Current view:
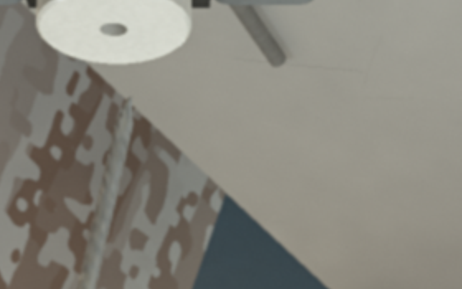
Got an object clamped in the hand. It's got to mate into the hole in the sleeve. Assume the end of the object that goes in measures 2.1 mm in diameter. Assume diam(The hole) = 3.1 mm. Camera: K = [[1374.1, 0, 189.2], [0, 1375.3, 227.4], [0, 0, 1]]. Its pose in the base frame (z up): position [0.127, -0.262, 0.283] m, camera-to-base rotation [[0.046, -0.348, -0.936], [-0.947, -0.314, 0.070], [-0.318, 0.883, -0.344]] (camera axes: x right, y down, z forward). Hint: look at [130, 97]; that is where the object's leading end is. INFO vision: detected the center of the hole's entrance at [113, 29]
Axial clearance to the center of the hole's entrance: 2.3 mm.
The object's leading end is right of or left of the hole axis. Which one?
right
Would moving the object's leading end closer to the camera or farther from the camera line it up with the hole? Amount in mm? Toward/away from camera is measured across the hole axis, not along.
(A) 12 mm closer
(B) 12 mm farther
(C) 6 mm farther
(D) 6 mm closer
A
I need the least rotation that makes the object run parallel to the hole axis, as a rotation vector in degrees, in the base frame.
[11, 5, 2]
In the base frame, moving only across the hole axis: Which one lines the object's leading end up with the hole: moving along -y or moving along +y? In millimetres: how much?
+y, 2 mm
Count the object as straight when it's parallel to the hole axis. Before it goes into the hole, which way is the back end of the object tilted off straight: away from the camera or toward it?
The back end is tilted 5° away from the camera.
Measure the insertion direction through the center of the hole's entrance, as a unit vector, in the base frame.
[0.00, 0.32, -0.95]
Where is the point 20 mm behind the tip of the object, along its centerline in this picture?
[93, 258]
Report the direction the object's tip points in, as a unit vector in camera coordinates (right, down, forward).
[0.20, -0.94, 0.27]
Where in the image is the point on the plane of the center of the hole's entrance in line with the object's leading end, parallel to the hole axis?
[130, 79]
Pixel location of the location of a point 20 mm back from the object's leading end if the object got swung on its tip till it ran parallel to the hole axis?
[127, 257]
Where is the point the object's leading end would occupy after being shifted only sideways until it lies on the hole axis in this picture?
[113, 48]
